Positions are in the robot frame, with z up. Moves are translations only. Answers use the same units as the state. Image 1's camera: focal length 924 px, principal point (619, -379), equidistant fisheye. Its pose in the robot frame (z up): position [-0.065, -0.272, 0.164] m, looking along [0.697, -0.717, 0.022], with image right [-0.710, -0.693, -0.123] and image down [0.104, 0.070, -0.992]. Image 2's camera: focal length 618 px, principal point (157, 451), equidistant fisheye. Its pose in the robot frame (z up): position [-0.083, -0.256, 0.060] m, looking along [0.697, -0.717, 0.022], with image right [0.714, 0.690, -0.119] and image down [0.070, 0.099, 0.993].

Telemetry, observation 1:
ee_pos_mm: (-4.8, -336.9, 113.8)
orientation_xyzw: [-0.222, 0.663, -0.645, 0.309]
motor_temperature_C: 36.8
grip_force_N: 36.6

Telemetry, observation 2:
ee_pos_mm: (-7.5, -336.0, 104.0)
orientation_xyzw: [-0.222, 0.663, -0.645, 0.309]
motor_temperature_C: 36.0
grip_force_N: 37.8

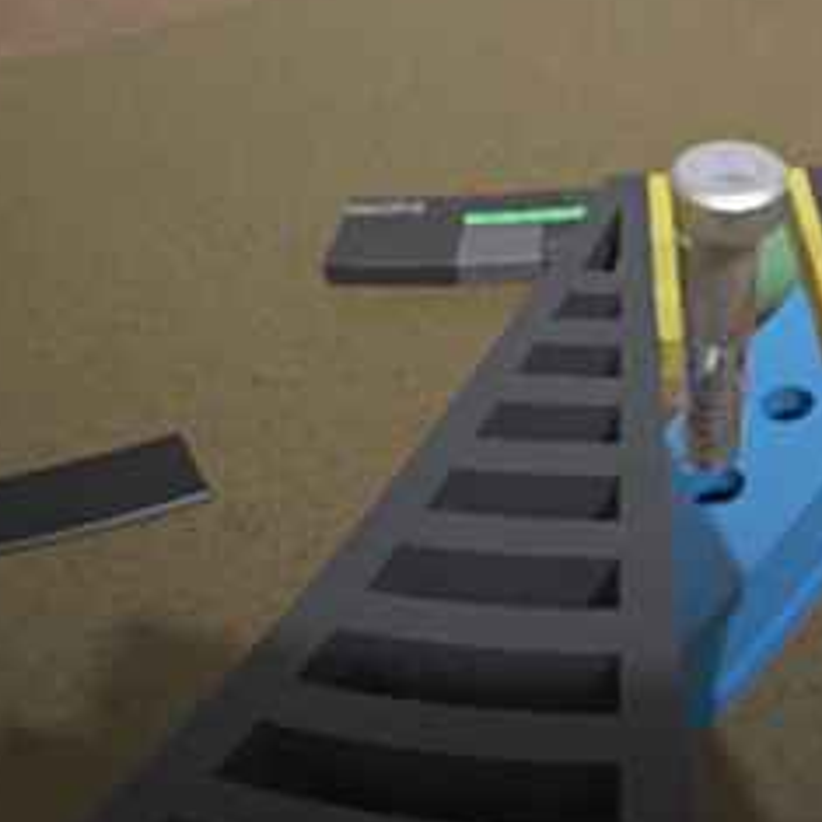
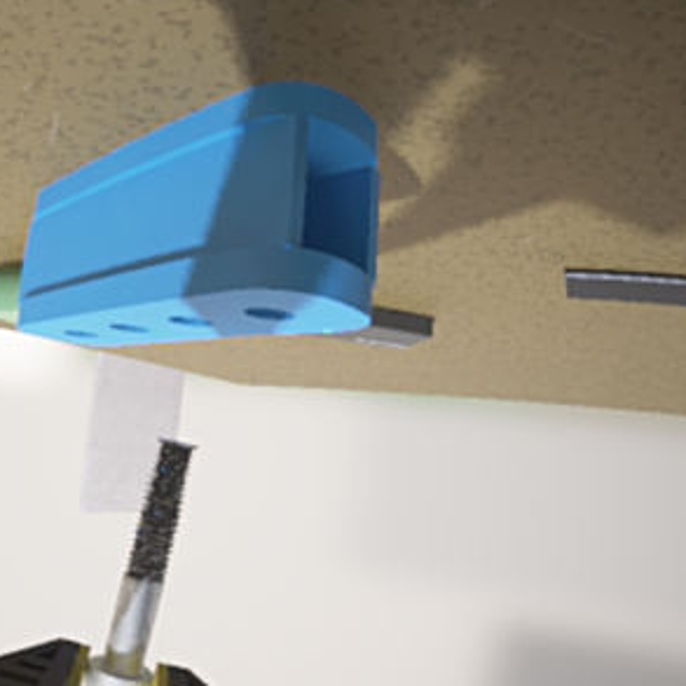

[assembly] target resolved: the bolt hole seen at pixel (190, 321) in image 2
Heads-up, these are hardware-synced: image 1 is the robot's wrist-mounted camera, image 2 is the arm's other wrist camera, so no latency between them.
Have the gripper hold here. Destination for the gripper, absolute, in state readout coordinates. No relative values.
(-7.5, -336.0, 104.0)
